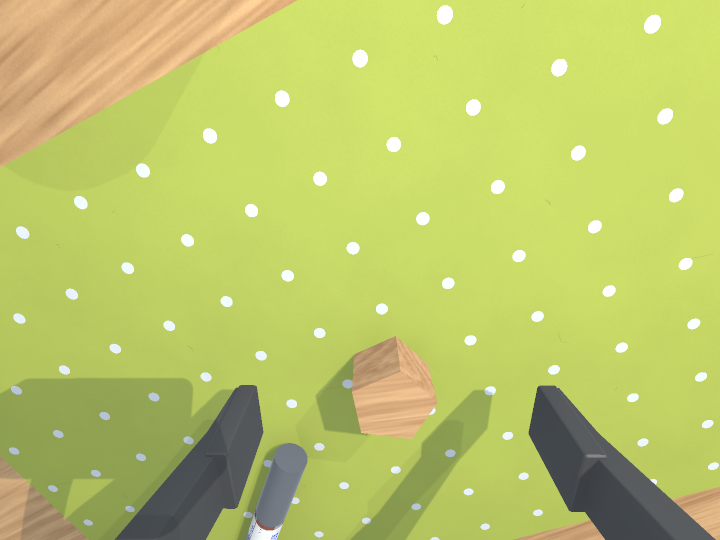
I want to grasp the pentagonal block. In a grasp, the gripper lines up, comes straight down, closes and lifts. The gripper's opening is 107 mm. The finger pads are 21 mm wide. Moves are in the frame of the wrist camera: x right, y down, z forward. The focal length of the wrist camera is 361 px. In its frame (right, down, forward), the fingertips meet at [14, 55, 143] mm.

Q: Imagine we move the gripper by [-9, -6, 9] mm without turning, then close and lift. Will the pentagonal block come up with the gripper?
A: Yes.
